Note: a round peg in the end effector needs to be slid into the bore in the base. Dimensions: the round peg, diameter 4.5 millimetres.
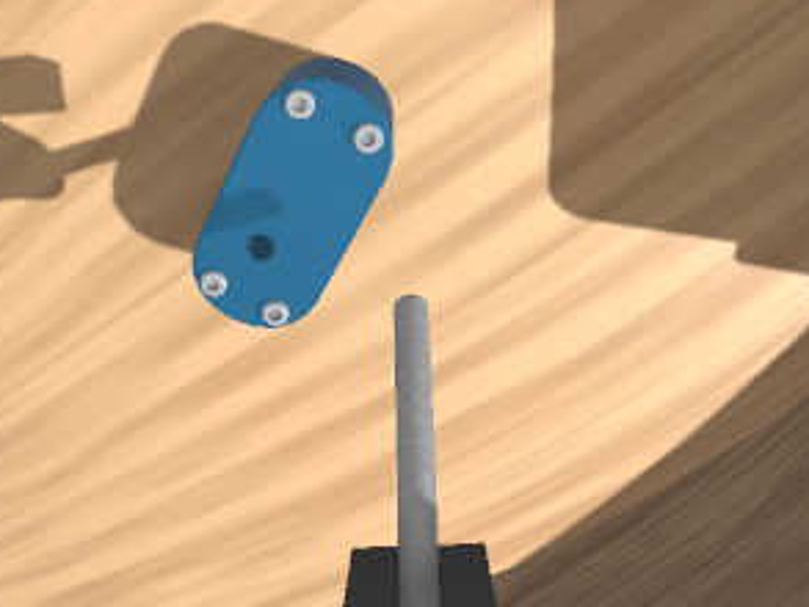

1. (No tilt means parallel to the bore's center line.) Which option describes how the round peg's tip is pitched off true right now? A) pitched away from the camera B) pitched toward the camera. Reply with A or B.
B
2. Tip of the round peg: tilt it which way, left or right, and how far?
7.5° to the right
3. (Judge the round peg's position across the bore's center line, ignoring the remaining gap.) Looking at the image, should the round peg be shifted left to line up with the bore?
Yes
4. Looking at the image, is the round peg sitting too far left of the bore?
No
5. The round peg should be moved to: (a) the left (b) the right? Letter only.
a
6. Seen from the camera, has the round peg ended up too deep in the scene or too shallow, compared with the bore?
Too shallow
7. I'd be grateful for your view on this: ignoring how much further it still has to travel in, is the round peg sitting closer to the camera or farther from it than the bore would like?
closer
